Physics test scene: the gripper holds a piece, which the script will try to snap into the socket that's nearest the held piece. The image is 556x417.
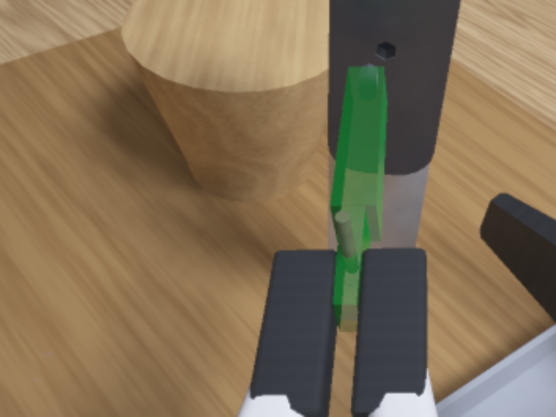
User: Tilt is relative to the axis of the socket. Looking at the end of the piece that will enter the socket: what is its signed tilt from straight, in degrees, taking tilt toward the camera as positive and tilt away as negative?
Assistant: 3°
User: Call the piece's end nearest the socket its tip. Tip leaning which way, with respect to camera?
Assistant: Toward the camera.
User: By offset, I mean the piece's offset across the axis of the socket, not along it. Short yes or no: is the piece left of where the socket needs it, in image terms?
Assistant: Yes
